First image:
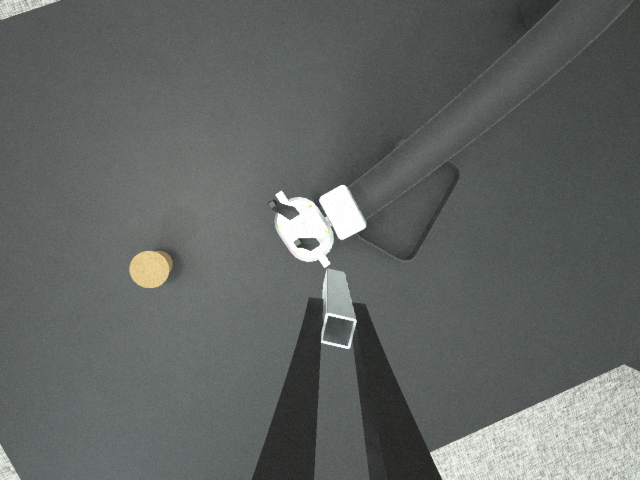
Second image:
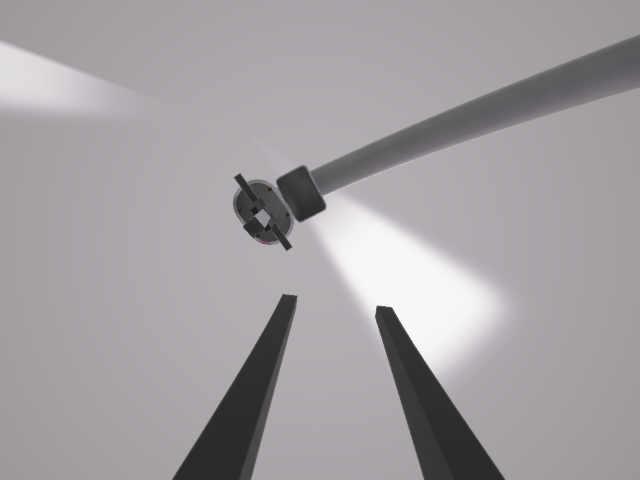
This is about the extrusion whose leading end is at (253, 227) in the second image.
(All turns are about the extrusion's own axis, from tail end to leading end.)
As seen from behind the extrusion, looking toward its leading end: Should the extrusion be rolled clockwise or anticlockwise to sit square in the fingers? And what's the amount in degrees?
anticlockwise, 6 deg
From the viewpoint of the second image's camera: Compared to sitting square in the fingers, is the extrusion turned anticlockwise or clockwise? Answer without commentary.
anticlockwise
